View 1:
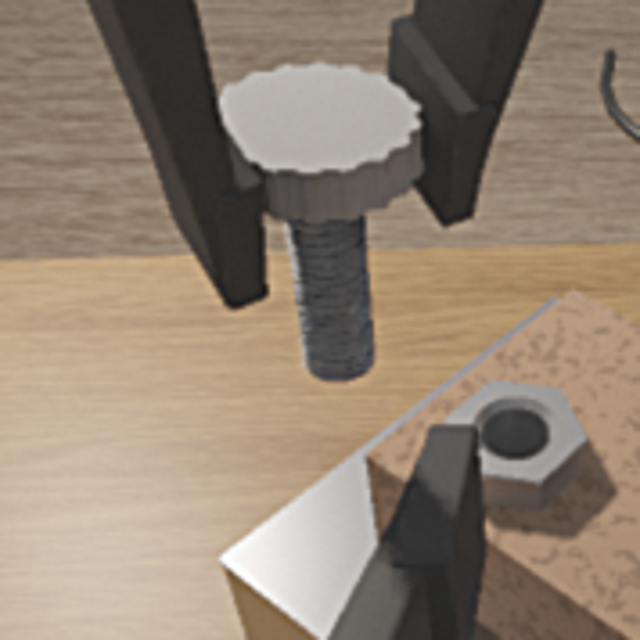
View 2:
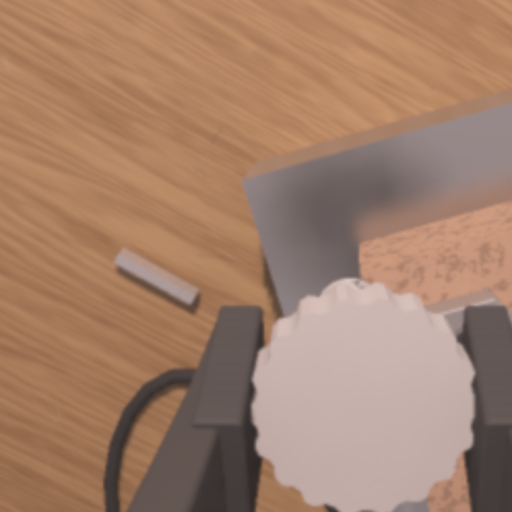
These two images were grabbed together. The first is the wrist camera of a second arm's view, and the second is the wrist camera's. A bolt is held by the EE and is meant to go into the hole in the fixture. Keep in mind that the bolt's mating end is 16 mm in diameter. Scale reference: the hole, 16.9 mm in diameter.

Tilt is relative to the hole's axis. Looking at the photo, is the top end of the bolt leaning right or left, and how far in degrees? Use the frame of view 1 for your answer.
Right, 1.6°
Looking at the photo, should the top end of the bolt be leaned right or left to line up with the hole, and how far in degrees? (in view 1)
Left, 1.6°
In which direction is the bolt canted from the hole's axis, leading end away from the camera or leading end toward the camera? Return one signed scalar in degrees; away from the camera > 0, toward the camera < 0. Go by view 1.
-1.5
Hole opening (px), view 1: (516, 428)
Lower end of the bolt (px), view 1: (340, 360)
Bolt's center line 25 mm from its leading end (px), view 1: (330, 271)
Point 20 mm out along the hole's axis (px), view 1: (516, 369)
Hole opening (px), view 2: (476, 362)
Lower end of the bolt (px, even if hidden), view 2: (350, 310)
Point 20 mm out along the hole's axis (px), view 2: (487, 390)
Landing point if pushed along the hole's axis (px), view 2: (350, 285)
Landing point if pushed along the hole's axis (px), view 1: (350, 430)
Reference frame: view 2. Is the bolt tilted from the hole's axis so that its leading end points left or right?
Left
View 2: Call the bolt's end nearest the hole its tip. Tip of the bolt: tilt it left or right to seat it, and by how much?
Right by 2.2°
